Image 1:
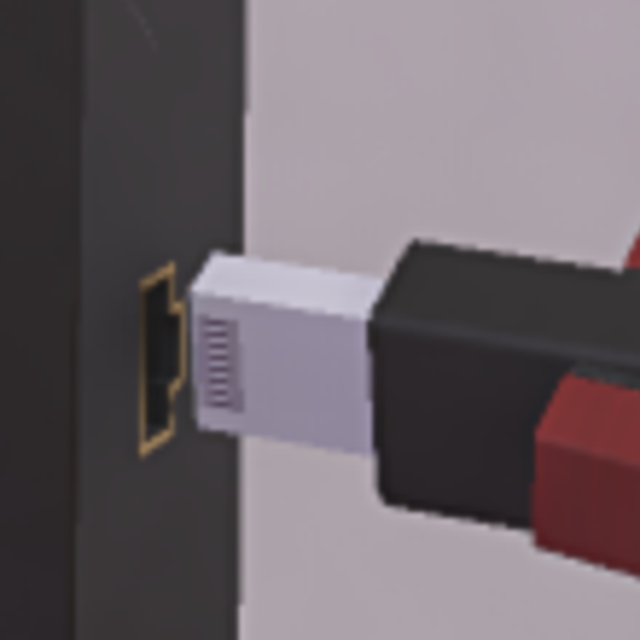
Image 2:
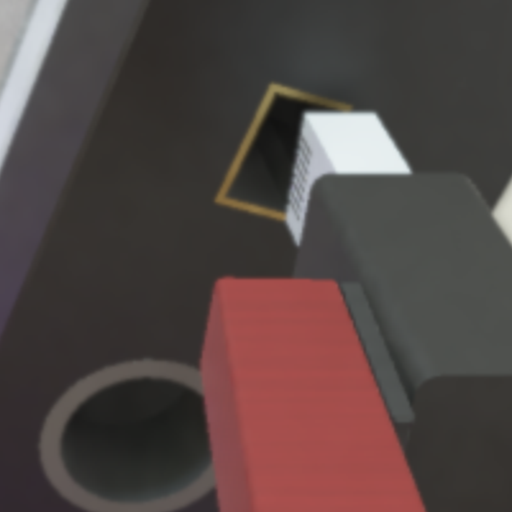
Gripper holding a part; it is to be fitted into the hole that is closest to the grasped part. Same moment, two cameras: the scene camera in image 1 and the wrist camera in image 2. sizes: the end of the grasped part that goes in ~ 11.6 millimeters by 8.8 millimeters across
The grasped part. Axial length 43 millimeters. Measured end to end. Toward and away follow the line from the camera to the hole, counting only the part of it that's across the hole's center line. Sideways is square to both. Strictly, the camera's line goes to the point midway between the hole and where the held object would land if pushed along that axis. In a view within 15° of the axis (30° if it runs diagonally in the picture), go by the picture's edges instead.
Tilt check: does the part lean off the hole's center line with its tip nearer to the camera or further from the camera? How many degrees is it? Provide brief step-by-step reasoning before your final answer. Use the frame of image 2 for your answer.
If it were straight, the part would be seen about 33° from end-on
It's seen about 34° from end-on
Its tail end leans 34 - 33 = 1° further from the camera, so its tip points nearer to the camera
=> Nearer, 1°

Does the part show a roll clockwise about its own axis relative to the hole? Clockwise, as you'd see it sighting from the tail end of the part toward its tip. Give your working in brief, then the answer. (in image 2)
Across its tip, its midline runs from [283, 166] to [374, 166]
Matched to the hole, that would run from [287, 155] to [370, 177]
So it's rolled about 16° anticlockwise
=> No

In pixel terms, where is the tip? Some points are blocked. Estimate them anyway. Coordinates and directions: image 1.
[203, 339]

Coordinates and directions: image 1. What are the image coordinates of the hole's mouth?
[156, 358]

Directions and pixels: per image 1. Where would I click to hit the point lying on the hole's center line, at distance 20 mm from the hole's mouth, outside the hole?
[410, 399]

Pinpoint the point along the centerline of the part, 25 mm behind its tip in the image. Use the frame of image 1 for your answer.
[524, 391]

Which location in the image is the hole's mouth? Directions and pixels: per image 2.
[282, 154]

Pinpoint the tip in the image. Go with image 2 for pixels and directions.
[328, 166]

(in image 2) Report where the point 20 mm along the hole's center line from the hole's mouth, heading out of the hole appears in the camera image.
[337, 265]

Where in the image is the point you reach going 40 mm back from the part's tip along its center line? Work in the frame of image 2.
[472, 432]

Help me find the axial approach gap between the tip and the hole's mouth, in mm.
2.7 mm

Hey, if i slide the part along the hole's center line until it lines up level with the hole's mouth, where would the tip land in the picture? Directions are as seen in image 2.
[321, 153]

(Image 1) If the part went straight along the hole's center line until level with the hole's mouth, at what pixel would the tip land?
[170, 333]

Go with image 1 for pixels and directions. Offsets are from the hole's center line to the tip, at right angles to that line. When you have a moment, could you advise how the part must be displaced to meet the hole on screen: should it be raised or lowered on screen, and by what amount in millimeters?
Lowered, 2.1 mm

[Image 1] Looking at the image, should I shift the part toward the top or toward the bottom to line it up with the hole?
Shift it toward the bottom of the image.
